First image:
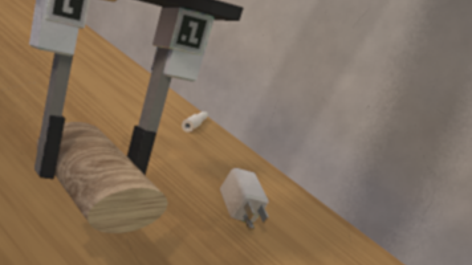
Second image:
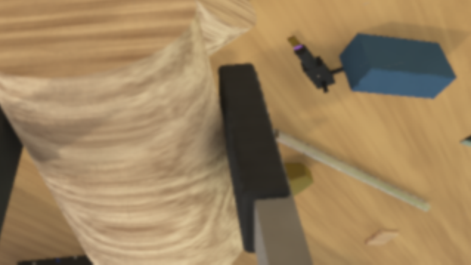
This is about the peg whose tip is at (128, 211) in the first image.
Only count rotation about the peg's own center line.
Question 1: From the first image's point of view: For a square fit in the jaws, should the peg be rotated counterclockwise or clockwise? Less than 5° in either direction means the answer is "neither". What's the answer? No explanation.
Clockwise
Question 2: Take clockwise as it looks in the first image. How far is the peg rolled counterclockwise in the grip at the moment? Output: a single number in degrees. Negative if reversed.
8
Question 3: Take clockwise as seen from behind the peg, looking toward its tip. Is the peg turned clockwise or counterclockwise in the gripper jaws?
Clockwise
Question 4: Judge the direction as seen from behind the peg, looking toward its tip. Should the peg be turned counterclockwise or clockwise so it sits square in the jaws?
Counterclockwise
